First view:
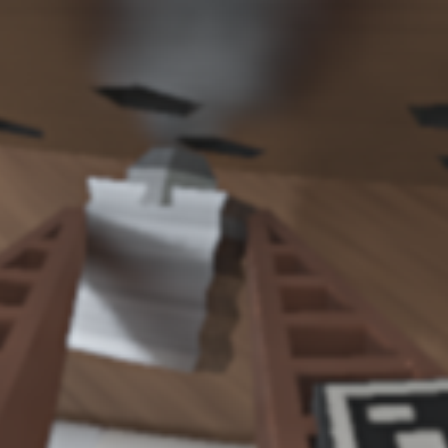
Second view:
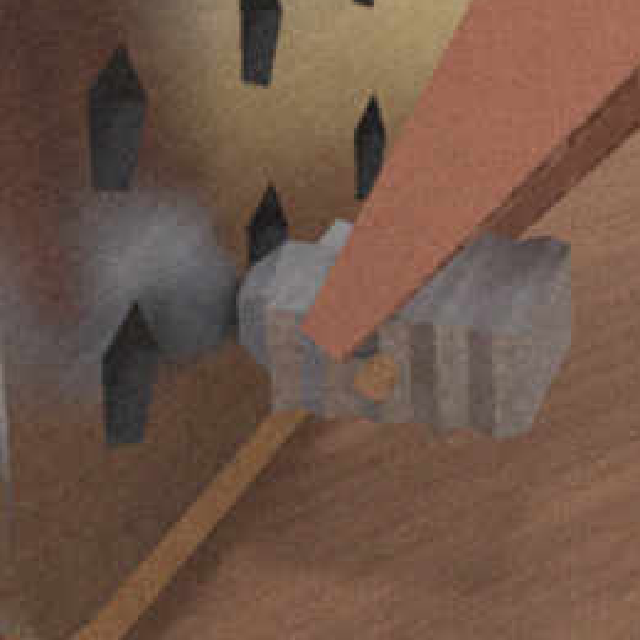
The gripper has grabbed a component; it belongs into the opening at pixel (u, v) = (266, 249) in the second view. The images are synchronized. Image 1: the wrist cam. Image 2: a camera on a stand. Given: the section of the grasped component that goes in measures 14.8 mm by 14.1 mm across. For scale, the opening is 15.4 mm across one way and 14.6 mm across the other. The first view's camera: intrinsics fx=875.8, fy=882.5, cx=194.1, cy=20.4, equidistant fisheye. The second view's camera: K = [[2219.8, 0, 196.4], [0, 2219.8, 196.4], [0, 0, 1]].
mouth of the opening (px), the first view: (220, 147)
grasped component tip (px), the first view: (180, 153)
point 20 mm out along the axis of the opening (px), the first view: (199, 273)
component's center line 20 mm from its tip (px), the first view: (159, 273)
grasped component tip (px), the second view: (249, 307)
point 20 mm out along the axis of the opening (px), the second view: (434, 263)
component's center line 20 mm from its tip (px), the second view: (421, 323)
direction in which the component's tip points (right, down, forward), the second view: [-0.93, -0.07, 0.35]
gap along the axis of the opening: 0.8 mm
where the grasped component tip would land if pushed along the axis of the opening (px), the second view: (242, 306)
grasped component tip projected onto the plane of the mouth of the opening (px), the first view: (180, 148)
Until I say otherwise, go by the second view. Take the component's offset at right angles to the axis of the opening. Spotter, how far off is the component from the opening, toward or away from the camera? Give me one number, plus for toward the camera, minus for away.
+6.7 mm
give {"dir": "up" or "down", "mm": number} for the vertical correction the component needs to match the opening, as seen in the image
{"dir": "up", "mm": 6.8}
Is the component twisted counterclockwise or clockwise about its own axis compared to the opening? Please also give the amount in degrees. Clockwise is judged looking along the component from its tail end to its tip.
5 degrees counterclockwise
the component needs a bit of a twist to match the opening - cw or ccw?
cw
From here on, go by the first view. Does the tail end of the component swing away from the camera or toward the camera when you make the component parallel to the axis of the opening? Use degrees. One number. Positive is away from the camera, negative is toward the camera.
0
